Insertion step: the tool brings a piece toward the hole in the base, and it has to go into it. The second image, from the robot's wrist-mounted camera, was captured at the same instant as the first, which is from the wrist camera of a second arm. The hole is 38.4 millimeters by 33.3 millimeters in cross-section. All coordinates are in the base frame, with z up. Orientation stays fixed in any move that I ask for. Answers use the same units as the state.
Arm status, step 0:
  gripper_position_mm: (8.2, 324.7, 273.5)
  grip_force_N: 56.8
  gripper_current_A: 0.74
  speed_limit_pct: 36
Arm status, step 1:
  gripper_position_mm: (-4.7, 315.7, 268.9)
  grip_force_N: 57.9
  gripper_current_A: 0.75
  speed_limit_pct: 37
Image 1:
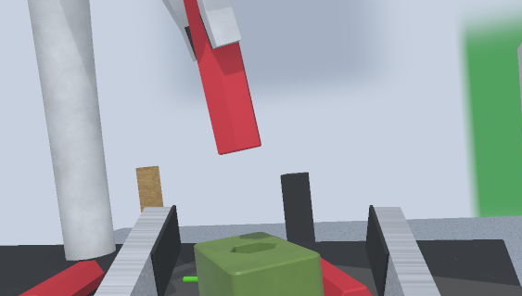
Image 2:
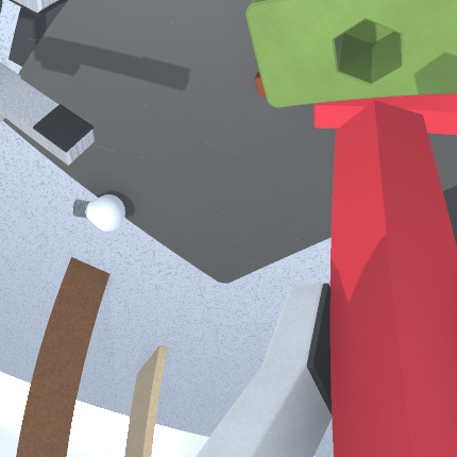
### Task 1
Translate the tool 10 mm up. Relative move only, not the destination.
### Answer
(0.0, 0.0, 10.0)
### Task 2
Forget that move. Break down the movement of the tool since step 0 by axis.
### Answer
(-12.9, -9.0, -4.6)
